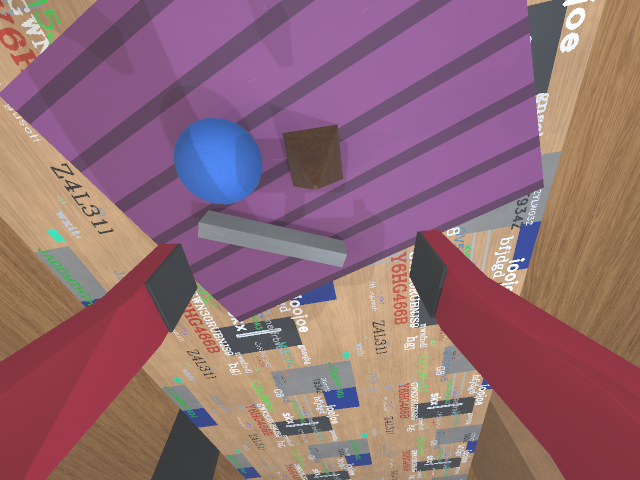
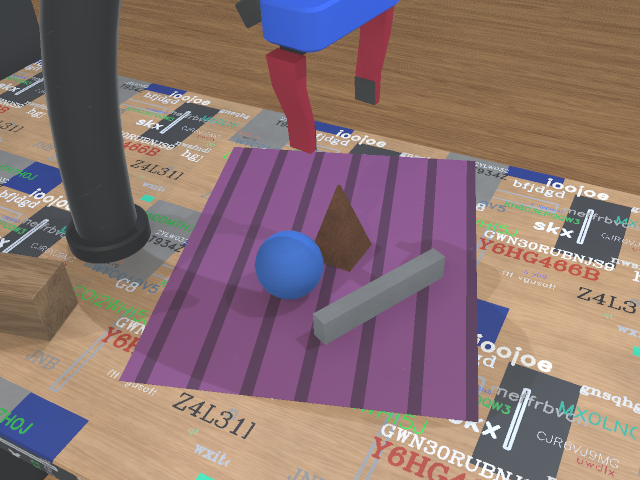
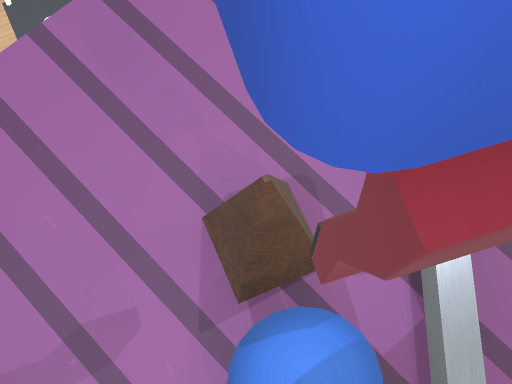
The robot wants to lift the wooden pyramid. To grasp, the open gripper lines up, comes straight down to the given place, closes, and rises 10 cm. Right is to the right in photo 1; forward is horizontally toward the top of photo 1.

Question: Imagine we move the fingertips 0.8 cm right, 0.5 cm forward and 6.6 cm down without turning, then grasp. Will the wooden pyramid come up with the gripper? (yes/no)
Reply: no

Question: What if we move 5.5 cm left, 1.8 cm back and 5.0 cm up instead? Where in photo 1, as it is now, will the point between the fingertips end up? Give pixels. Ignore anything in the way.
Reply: (102, 422)

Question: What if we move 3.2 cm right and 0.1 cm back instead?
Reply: (376, 260)
